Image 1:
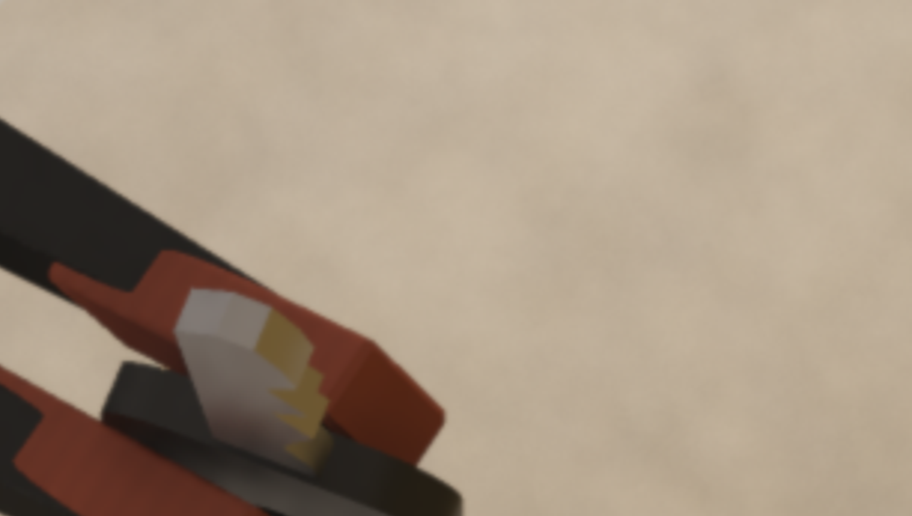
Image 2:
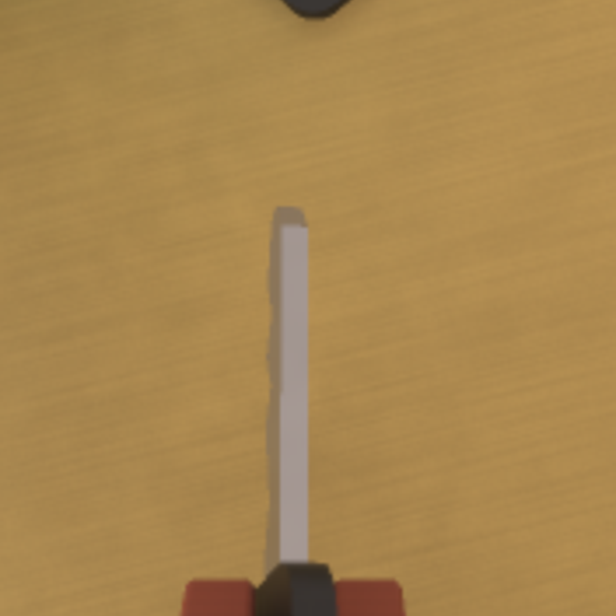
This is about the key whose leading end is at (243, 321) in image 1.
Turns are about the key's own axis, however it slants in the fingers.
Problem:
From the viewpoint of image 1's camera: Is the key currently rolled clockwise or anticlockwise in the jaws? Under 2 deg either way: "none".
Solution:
anticlockwise

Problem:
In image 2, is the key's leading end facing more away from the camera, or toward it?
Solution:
away
